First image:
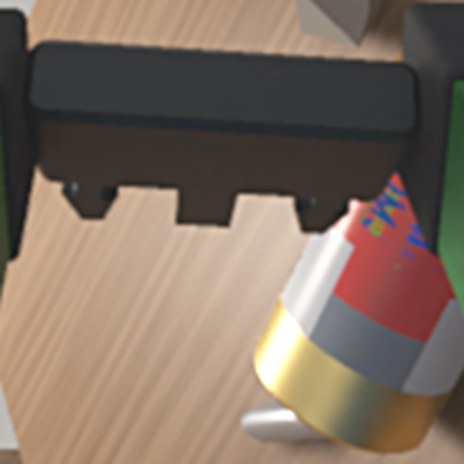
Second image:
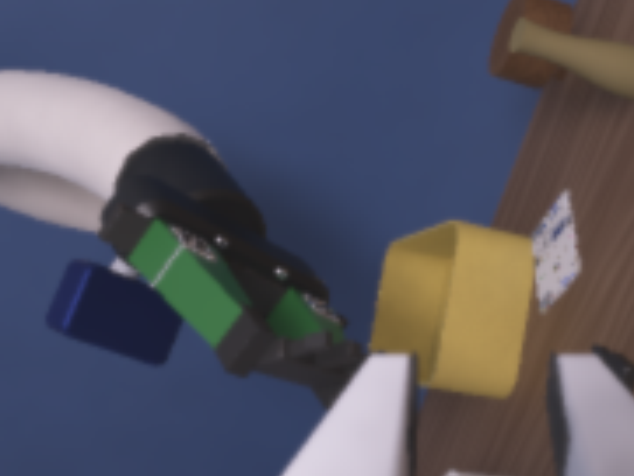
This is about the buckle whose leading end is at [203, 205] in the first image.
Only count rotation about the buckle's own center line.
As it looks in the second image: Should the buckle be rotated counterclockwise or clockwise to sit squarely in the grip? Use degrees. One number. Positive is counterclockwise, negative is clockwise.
-4
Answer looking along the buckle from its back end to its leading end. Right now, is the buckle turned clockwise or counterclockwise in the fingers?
Clockwise
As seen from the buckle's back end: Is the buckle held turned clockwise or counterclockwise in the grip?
Clockwise
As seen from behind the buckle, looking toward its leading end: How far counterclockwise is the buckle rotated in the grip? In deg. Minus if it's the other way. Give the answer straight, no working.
-4
